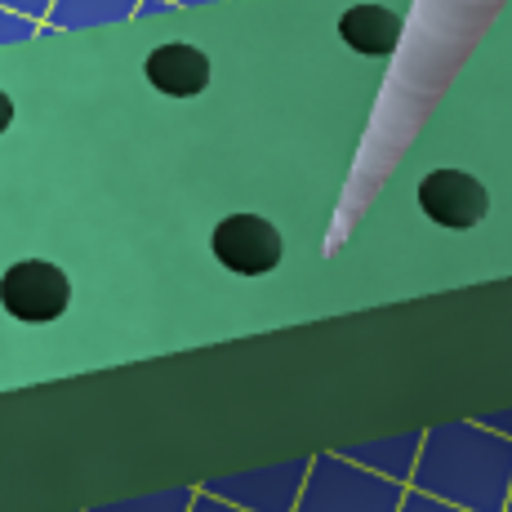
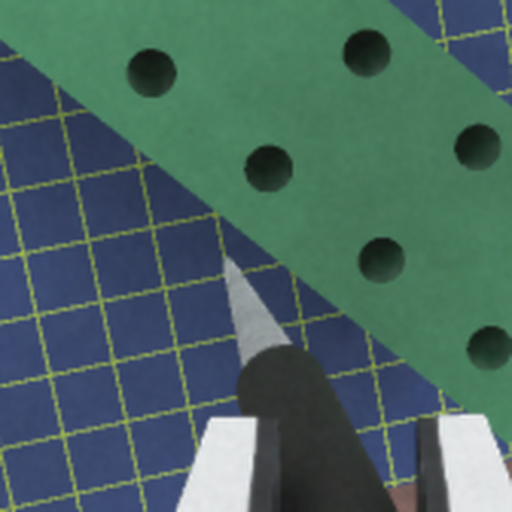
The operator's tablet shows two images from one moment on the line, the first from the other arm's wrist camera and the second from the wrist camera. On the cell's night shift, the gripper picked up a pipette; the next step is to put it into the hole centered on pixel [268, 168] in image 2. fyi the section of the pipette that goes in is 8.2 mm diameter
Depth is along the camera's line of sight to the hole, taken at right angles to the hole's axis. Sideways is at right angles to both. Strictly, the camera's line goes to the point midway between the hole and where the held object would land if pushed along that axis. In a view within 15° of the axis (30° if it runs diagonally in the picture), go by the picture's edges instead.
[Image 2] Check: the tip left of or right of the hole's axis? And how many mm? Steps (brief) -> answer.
Tip at [227, 261], hole at [268, 168]
Gap along the axis ≈ 21.7 mm
Pushed straight in, it lands at [220, 225]
Its miss has a component of 48.4 px left
Scale that way ≈ 5.56 px/mm
Offset = 48.4 / 5.56 = 8.7 mm
=> left, 8.7 mm

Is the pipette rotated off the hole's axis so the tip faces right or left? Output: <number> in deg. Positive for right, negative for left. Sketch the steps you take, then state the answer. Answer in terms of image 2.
Tip at [227, 261]
50 mm back along its center line: [278, 381]
If it were straight, that would be at [248, 383]
The difference has a component of 29.9 px right
At about 8.08 px/mm, that's 29.9 / 8.08 = 3.7 mm
Its back end leans asin(3.7 / 50) = 4° that way, so its tip points left
=> -4

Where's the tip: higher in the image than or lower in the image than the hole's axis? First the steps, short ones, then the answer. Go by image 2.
Tip at [227, 261], hole at [268, 168]
Gap along the axis ≈ 21.7 mm
Pushed straight in, it lands at [220, 225]
Its miss has a component of 55.3 px down in the image
Scale that way ≈ 5.43 px/mm
Offset = 55.3 / 5.43 = 10.2 mm
=> lower
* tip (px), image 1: [328, 251]
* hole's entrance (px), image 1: [247, 244]
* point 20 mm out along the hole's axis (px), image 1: [281, 156]
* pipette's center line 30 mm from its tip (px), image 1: [423, 67]
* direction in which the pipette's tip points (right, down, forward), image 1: [-0.03, 0.51, 0.86]
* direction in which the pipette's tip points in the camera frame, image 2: [-0.18, -0.13, 0.97]
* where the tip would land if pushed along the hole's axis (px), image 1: [285, 339]
